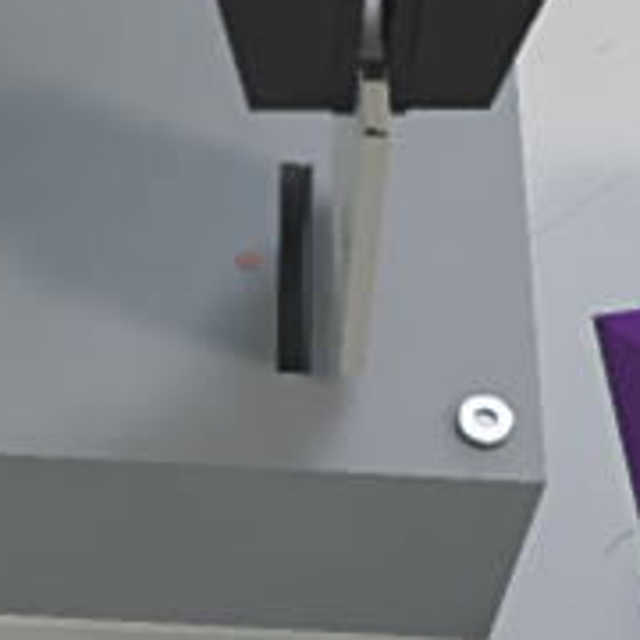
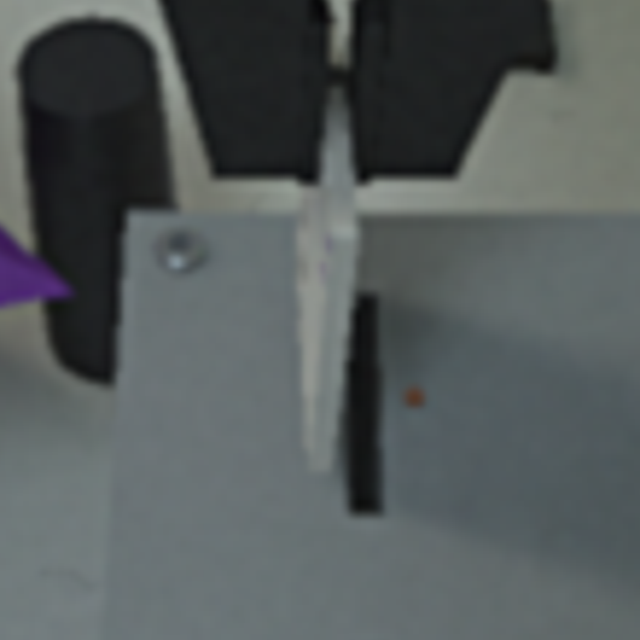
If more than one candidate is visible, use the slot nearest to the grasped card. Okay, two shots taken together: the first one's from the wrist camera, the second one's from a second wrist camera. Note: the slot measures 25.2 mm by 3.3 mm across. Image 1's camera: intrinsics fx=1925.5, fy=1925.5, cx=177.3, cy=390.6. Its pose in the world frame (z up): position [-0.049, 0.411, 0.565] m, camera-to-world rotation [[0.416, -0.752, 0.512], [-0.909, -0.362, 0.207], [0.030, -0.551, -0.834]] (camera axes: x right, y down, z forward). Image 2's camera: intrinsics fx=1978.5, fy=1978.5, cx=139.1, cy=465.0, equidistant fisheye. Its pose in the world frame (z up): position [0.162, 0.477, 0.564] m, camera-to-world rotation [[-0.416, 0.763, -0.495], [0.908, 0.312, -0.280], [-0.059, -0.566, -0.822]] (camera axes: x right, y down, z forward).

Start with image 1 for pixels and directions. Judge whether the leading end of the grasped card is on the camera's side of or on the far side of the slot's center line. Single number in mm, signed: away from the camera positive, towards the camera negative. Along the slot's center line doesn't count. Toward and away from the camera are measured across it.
-1.8
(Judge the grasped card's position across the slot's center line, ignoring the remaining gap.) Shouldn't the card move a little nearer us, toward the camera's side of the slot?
No
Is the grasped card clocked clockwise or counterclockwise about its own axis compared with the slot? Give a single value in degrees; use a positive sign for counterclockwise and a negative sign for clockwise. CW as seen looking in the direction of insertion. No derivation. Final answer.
2
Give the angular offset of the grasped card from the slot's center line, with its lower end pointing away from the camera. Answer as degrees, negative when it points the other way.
0
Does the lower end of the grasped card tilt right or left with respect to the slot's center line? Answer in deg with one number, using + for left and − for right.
-3
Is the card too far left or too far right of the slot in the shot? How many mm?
Right, 4.8 mm
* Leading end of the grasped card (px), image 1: x=346, y=269
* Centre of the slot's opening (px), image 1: x=295, y=263
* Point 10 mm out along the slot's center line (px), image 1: x=304, y=197
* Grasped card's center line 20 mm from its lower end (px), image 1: x=359, y=126
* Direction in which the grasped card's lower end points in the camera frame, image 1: [0.01, 0.56, 0.83]
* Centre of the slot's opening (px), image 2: x=363, y=398
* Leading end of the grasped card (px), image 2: x=313, y=361
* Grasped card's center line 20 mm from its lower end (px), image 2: x=326, y=217
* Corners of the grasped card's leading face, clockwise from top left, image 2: x=295, y=261, x=318, y=261, x=331, y=471, x=308, y=471
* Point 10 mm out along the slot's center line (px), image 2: x=366, y=331
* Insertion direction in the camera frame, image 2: [0.06, 0.57, 0.82]
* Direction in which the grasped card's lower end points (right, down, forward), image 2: [0.01, 0.56, 0.83]
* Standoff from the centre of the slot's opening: 2.5 mm
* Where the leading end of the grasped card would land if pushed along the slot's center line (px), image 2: x=313, y=378
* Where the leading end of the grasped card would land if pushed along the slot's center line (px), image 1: x=343, y=285
